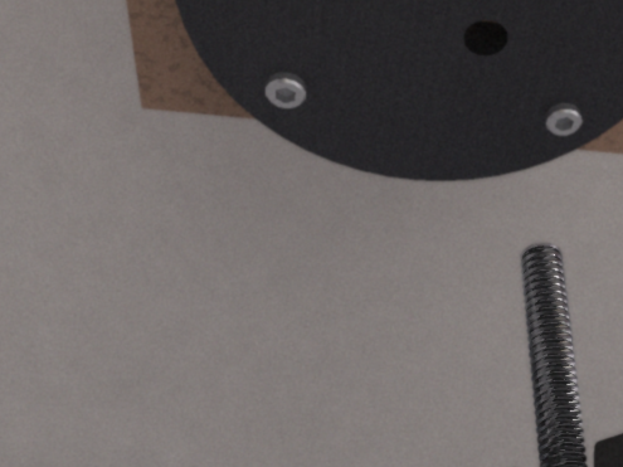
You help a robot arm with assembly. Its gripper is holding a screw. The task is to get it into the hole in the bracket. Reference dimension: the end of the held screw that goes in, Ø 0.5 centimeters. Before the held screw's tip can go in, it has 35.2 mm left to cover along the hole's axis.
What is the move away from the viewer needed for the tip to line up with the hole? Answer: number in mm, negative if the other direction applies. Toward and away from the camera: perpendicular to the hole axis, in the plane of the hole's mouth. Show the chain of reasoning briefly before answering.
Tip at [541, 253], hole at [485, 38]
Gap along the axis ≈ 35.2 mm
Pushed straight in, it lands at [512, 50]
Its miss has a component of 15.6 px away from the viewer
Scale that way ≈ 5.85 px/mm
Offset = 15.6 / 5.85 = 2.7 mm
So: -2.7
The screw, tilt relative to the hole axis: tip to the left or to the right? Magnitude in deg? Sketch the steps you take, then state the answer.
Tip at [541, 253]
20 mm back along its center line: [557, 411]
If it were straight, that would be at [562, 407]
The difference has a component of 5.0 px to the left
At about 9.73 px/mm, that's 5.0 / 9.73 = 0.5 mm
Its tail end leans asin(0.5 / 20) = 1° that way, so its tip points to the right
So: right, 1°
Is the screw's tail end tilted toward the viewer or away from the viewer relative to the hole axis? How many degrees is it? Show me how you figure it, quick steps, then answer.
Tip at [541, 253]
20 mm back along its center line: [557, 411]
If it were straight, that would be at [562, 407]
The difference has a component of 3.4 px away from the viewer
At about 4.49 px/mm, that's 3.4 / 4.49 = 0.8 mm
Its tail end leans asin(0.8 / 20) = 2° that way, so its tip points toward the viewer
So: away, 2°
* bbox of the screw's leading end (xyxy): [520, 241, 561, 265]
